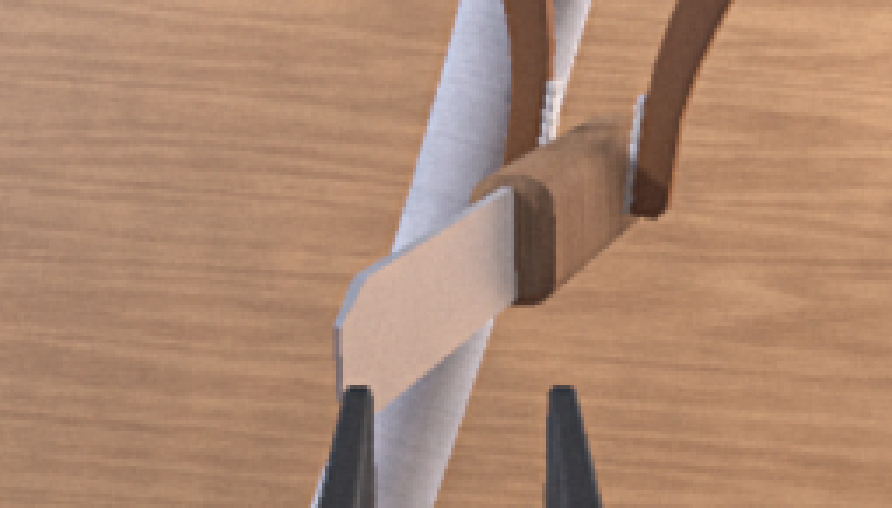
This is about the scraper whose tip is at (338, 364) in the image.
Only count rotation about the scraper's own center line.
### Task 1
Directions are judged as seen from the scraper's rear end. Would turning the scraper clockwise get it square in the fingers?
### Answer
no
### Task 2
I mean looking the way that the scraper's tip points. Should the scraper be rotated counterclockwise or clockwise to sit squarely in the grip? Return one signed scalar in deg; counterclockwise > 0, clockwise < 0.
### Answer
9
